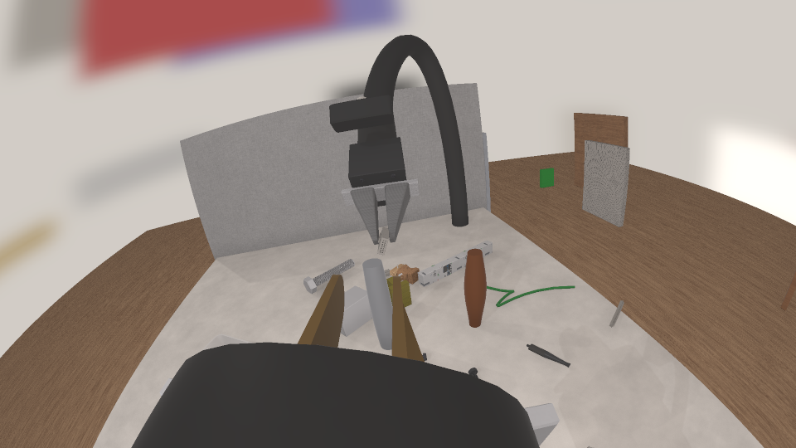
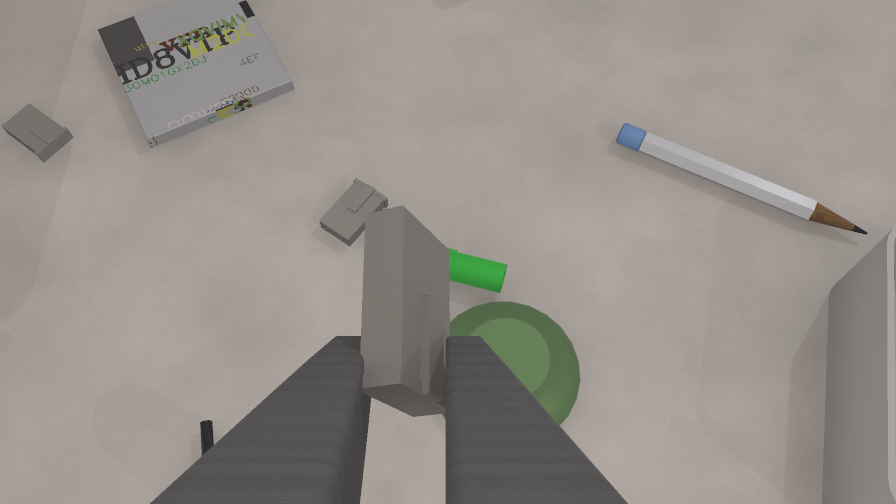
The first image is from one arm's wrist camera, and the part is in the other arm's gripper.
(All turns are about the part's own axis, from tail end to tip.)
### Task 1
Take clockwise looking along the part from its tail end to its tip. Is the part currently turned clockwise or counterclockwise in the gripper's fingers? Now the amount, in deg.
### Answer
23 degrees counterclockwise
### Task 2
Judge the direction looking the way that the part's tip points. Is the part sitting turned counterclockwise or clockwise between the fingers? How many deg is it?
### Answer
23 degrees counterclockwise
